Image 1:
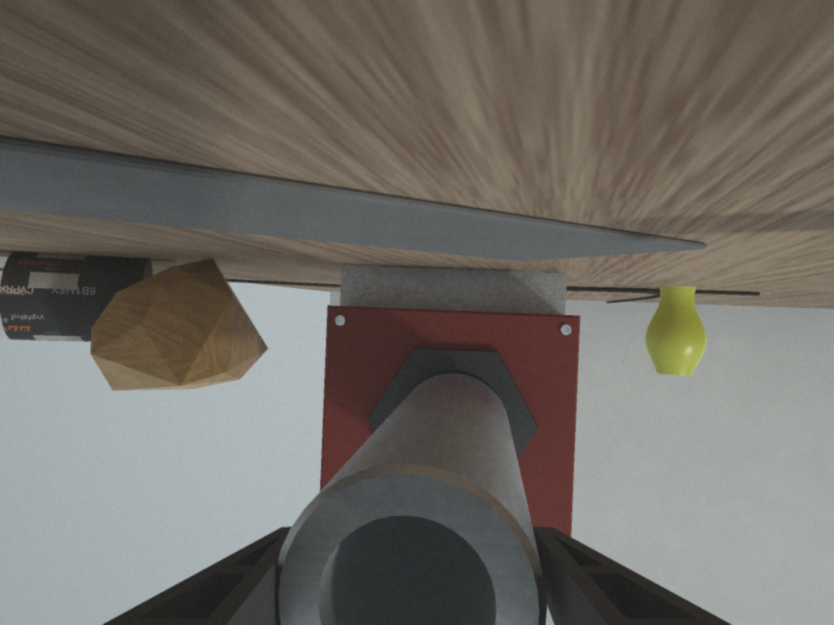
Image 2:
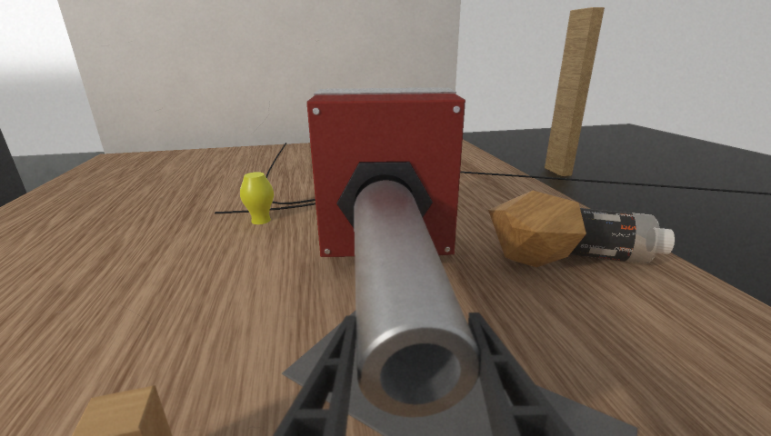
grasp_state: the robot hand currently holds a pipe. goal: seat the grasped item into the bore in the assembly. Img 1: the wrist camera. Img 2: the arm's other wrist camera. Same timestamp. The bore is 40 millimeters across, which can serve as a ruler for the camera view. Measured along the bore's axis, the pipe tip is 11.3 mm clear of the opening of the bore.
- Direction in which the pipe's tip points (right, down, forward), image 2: [-0.08, -0.40, 0.91]
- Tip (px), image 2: x=385, y=210
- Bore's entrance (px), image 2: x=384, y=203
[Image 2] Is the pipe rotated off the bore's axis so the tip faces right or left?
Left
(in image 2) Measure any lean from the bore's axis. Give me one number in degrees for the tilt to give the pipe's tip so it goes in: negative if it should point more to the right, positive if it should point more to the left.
-4°
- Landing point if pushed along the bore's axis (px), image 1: x=452, y=423
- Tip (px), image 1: x=453, y=428
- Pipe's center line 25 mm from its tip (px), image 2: x=388, y=226
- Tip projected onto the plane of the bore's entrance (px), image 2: x=384, y=203
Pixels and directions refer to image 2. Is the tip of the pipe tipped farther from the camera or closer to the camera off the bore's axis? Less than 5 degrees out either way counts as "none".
none
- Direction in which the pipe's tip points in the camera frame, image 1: [0.11, 0.00, 0.99]
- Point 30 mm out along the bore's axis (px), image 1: x=453, y=439
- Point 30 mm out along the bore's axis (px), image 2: x=385, y=222
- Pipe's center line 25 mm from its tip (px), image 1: x=449, y=443
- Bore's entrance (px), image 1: x=452, y=423
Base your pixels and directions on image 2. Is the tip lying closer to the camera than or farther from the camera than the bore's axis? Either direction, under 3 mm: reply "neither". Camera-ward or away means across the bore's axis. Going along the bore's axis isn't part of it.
neither
